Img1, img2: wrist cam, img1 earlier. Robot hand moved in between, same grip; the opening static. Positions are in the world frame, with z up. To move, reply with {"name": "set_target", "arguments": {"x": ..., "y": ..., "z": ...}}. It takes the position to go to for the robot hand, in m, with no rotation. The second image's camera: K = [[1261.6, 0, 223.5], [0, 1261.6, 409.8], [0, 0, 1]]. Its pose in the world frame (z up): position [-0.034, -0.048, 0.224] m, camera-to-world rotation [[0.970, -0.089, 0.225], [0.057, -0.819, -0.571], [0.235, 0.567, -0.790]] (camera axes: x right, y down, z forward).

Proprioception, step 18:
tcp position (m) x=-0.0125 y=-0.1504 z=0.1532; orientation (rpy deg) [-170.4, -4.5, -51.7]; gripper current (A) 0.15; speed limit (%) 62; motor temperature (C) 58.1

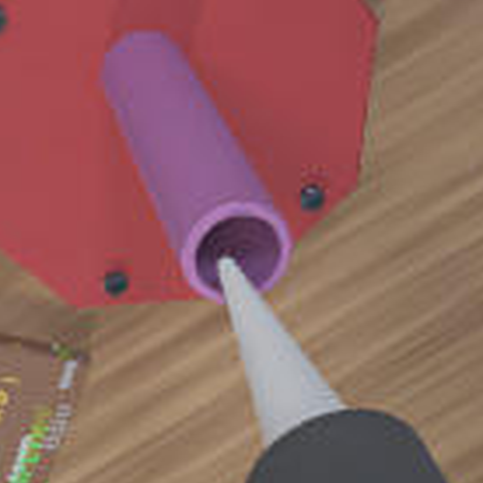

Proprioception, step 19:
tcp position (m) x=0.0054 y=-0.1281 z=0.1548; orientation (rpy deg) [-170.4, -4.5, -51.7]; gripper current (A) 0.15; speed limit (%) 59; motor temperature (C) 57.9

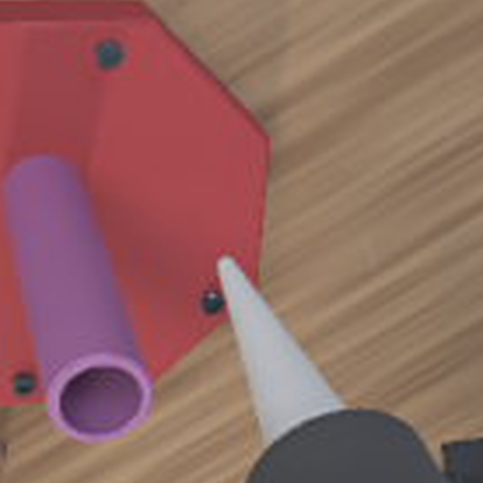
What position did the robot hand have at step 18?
x=-0.0125 y=-0.1504 z=0.1532
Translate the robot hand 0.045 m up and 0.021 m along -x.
{"name": "set_target", "arguments": {"x": -0.0156, "y": -0.1281, "z": 0.1998}}
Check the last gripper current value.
0.15 A
